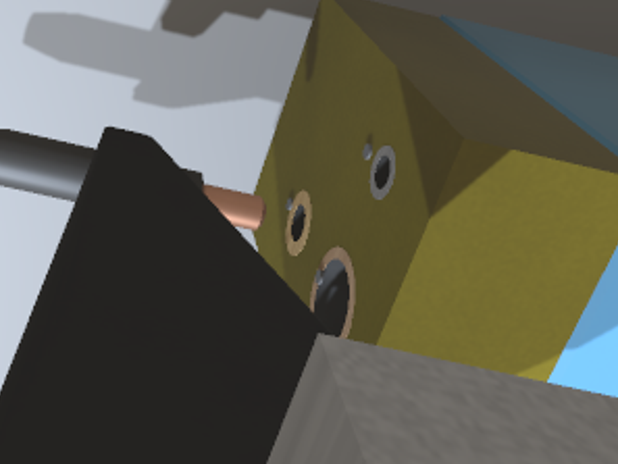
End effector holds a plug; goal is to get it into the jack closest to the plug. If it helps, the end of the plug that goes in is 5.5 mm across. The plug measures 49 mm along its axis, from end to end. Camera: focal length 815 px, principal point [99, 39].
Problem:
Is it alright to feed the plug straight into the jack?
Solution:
Yes. It's lined up and straight, so guide it straight in.
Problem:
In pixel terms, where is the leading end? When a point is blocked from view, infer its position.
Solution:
[262, 214]
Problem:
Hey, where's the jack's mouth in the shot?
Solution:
[298, 222]
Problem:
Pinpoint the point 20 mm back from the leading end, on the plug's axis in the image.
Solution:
[140, 187]
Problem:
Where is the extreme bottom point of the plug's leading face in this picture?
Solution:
[259, 226]
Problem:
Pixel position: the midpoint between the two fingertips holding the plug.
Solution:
[118, 166]
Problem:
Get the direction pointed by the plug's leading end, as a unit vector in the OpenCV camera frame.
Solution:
[0.97, 0.23, 0.06]
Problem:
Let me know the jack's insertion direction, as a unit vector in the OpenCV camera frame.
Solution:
[0.97, 0.23, 0.06]
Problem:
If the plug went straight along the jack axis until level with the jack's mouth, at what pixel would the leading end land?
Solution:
[298, 222]
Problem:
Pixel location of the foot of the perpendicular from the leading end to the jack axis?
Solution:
[262, 214]
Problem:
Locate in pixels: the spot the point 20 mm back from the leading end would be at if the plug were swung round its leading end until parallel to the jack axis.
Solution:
[140, 187]
